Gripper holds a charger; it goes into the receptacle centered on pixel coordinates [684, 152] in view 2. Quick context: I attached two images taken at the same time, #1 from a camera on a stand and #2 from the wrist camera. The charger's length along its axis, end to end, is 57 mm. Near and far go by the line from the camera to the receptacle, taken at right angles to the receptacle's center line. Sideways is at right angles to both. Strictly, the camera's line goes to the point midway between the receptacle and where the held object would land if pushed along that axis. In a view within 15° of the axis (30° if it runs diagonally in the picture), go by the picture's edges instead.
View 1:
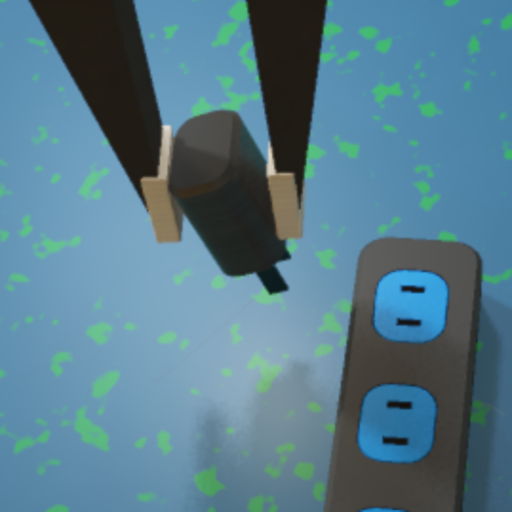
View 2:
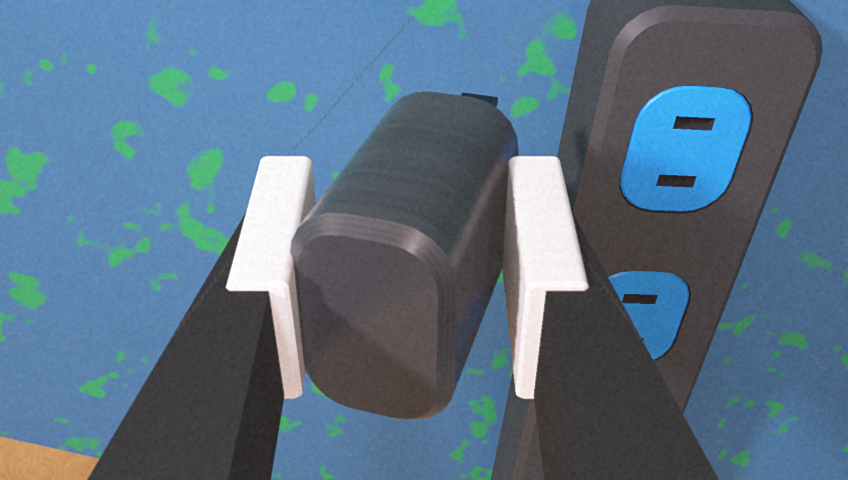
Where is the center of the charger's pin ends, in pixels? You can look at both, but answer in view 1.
(280, 276)
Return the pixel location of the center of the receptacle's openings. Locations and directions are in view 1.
(410, 305)
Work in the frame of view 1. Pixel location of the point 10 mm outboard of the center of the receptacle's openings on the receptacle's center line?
(411, 285)
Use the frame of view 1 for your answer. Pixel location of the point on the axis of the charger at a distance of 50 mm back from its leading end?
(212, 166)
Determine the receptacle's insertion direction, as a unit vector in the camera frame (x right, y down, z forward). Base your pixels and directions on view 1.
[0.05, 0.53, 0.85]
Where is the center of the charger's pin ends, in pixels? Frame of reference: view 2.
(479, 130)
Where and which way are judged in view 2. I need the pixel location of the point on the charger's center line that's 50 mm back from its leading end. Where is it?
(387, 297)
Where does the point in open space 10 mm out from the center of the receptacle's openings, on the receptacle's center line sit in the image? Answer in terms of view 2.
(701, 182)
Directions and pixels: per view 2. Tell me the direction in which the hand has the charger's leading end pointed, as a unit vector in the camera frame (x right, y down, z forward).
[0.29, -0.54, 0.79]
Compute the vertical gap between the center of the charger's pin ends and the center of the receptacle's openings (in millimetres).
4.0 mm
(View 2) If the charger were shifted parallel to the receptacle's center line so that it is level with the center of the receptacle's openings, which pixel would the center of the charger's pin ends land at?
(476, 119)
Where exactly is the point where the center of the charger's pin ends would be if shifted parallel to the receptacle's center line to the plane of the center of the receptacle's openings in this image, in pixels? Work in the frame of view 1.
(281, 284)
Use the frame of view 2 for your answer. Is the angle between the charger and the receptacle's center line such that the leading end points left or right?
right
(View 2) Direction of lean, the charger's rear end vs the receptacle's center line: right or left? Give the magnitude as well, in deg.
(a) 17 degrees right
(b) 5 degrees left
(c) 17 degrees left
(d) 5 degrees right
c
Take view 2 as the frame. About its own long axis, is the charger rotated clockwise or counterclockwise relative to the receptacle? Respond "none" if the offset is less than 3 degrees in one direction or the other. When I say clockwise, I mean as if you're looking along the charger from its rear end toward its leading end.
counterclockwise
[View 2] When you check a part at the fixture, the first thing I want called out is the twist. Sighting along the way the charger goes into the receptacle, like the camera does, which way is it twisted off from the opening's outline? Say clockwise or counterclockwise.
counterclockwise
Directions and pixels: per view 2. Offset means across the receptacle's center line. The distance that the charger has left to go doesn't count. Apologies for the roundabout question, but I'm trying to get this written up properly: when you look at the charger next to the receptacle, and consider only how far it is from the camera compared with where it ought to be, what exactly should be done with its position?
Move it farther from the camera
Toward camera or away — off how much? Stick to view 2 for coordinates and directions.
23.7 mm toward the camera.
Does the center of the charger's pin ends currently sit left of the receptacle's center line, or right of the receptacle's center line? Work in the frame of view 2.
left
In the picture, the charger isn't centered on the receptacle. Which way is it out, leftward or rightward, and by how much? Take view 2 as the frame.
Leftward, 33.0 mm
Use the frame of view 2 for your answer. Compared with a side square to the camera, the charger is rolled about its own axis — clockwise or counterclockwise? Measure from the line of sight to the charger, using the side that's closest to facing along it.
counterclockwise
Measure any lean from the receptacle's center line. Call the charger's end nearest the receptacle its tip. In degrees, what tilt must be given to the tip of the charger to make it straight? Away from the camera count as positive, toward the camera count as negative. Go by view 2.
-11°
